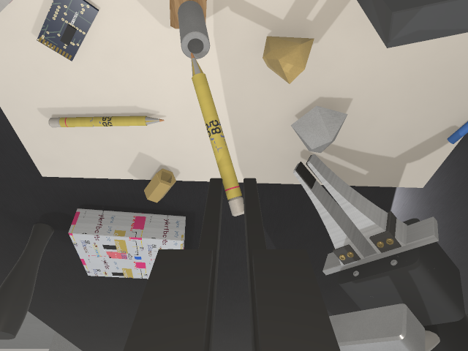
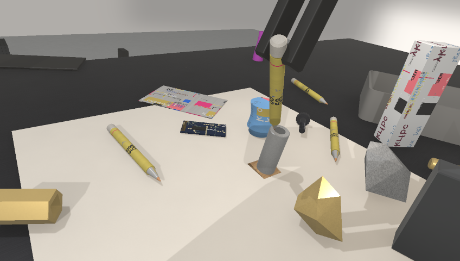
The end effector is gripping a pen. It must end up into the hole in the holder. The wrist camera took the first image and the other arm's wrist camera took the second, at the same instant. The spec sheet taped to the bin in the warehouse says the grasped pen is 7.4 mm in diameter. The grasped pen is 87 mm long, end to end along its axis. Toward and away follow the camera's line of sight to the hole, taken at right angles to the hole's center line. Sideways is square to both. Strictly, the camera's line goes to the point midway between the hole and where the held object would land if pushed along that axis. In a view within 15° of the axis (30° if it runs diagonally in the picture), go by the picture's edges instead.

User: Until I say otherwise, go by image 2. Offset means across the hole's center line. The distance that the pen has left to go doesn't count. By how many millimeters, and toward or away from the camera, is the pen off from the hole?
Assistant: 1.6 mm toward the camera.
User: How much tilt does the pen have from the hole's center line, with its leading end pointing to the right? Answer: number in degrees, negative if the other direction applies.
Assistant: +7
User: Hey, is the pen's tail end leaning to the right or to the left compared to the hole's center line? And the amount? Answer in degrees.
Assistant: 7° left
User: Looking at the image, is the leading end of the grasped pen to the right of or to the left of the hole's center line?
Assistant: left
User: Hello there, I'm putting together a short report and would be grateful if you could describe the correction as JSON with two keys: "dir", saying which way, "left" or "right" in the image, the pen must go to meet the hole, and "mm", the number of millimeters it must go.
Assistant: {"dir": "right", "mm": 3.8}
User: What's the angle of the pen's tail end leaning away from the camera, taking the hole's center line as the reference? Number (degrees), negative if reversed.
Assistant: -32
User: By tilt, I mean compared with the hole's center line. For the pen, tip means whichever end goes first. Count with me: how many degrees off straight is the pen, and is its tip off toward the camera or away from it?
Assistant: 32 degrees, away from the camera.
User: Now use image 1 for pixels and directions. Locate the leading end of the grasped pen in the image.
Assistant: (191, 53)
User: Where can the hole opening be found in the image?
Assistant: (195, 46)
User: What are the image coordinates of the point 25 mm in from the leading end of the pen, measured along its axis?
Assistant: (204, 97)
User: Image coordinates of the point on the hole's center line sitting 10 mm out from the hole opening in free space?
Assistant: (197, 56)
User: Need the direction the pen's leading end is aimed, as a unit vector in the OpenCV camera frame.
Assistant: [-0.29, -0.95, 0.12]
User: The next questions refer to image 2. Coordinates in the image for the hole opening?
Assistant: (279, 130)
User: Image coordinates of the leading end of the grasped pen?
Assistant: (274, 129)
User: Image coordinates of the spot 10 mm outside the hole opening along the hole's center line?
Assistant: (284, 119)
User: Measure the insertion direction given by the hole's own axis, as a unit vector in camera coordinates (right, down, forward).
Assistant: [-0.19, 0.78, 0.59]
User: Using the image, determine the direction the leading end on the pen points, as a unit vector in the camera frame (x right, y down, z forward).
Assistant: [0.14, 0.44, 0.89]
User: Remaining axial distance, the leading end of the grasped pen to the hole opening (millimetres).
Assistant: 0.3 mm
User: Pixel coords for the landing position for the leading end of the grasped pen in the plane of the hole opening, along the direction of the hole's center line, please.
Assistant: (274, 129)
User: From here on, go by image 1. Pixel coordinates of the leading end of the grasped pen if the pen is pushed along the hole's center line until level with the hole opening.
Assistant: (191, 52)
